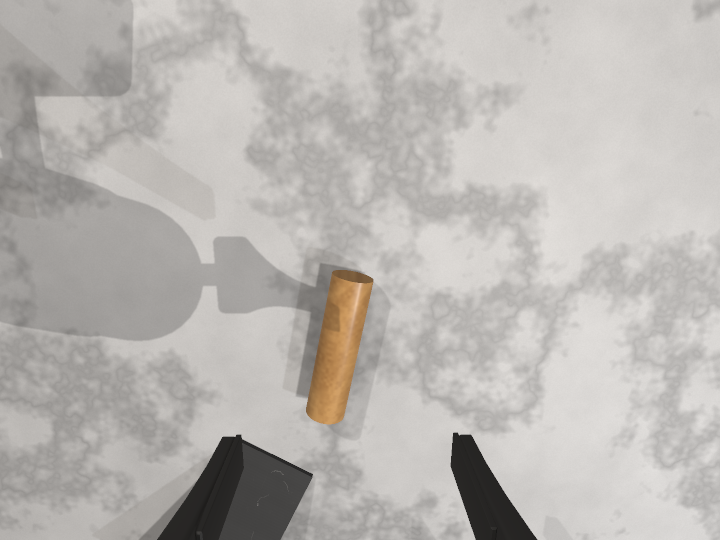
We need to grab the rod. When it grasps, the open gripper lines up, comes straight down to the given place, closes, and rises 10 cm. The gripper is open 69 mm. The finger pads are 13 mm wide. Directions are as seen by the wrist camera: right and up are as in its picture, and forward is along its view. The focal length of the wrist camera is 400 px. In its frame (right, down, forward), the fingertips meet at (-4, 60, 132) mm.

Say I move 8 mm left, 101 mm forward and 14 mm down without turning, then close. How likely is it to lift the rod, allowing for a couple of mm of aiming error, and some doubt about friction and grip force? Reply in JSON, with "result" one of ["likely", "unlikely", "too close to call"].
{"result": "too close to call"}
